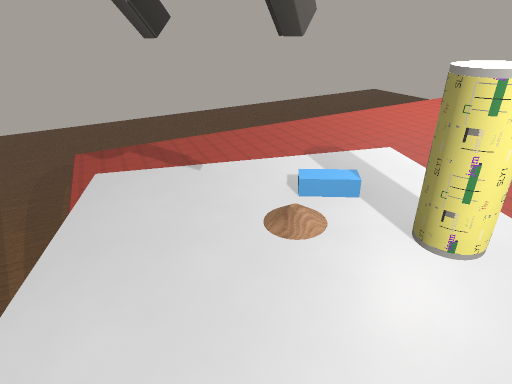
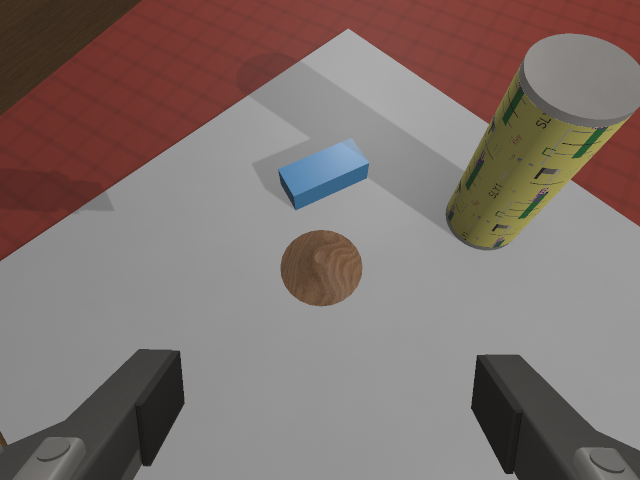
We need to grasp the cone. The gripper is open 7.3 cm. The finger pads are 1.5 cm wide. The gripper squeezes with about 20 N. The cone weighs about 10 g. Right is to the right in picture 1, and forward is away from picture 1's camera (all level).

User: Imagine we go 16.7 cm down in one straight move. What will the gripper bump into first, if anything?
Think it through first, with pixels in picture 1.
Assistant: Path of the gripper's tip: (217, 25) to (237, 293)
Height above the table: 16.0 cm to -0.7 cm
After 15.6 cm, a finger hits the table at (281, 315).
Answer: The table
